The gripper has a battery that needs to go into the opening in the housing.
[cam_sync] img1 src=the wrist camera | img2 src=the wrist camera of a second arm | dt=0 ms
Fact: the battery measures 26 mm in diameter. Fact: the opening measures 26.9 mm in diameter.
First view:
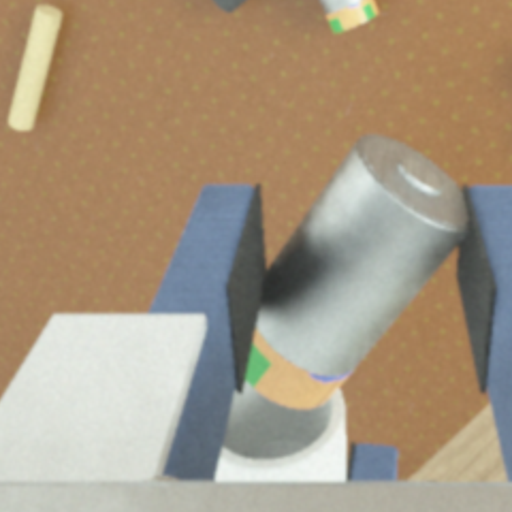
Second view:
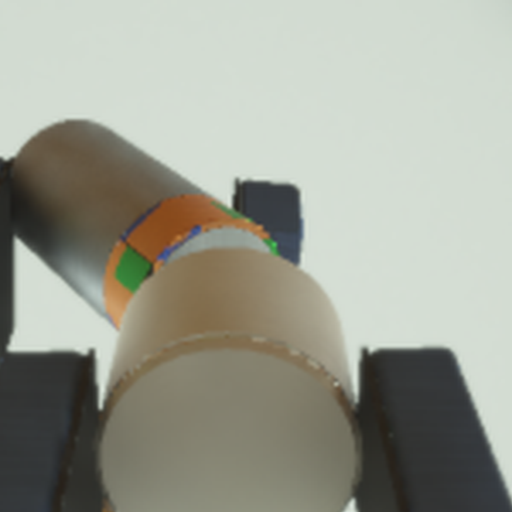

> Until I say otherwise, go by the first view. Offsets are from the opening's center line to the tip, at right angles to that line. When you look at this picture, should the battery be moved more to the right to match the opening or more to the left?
left
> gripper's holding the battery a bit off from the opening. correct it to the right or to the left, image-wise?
to the left
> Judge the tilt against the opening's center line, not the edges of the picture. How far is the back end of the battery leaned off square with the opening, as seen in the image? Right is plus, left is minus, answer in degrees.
32°
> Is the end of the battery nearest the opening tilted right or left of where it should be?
left
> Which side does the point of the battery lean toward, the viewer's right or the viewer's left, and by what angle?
The viewer's left, 32°
